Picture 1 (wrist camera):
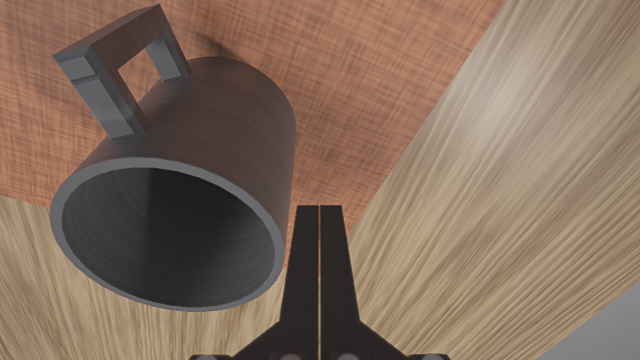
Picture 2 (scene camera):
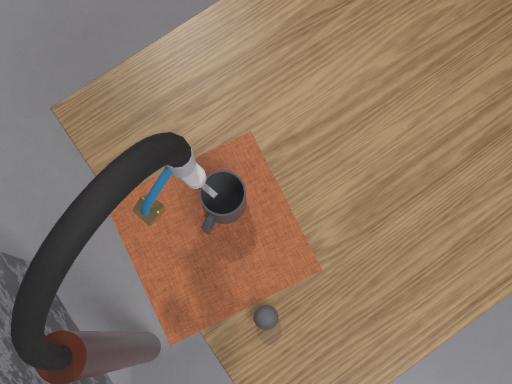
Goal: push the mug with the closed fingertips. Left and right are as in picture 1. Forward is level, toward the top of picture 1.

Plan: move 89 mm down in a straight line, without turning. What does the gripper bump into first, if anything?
The mug
